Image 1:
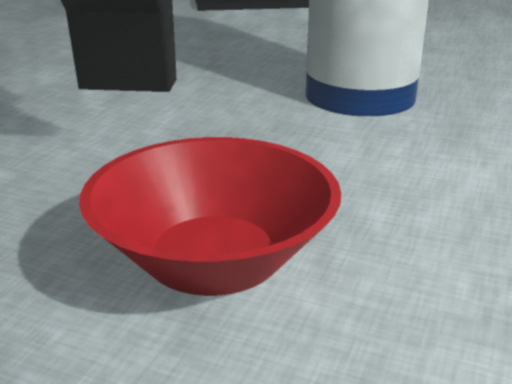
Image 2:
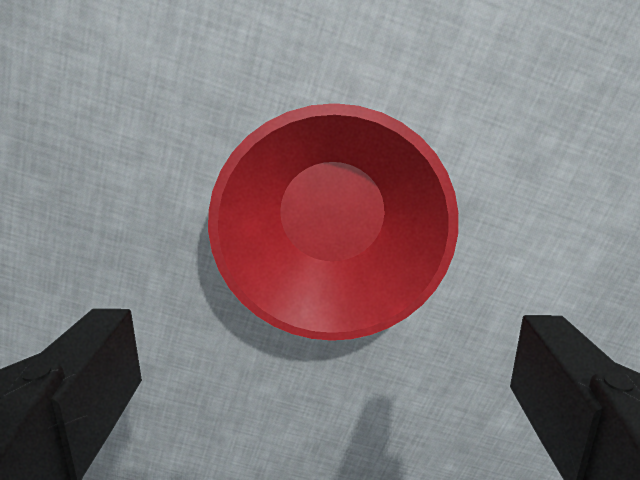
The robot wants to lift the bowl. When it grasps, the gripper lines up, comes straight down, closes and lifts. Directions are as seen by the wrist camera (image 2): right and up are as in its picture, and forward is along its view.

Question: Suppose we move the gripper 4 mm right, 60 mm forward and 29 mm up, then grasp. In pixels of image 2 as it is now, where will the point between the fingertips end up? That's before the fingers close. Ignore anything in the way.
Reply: (333, 234)

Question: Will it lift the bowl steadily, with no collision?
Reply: Yes.

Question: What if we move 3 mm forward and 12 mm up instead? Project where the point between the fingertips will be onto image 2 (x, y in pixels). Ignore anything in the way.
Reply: (325, 299)

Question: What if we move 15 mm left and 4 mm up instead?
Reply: (265, 335)
